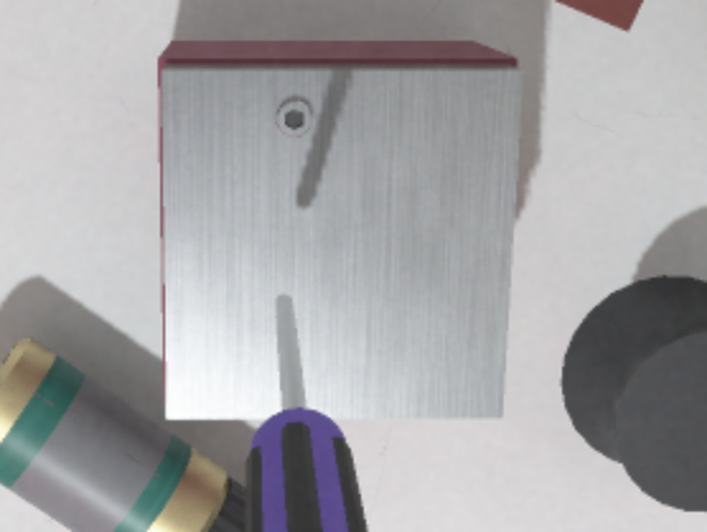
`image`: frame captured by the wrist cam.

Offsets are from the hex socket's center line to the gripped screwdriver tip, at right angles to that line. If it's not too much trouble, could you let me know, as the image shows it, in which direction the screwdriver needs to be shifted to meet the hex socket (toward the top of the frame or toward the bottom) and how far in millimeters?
Toward the top of the frame, 29.1 mm
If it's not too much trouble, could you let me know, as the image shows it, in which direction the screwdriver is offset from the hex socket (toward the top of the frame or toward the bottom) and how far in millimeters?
Toward the bottom of the frame, 29.1 mm
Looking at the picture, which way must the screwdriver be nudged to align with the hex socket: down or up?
Up
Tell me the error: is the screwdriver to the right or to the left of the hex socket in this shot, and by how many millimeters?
To the left, 2.2 millimeters
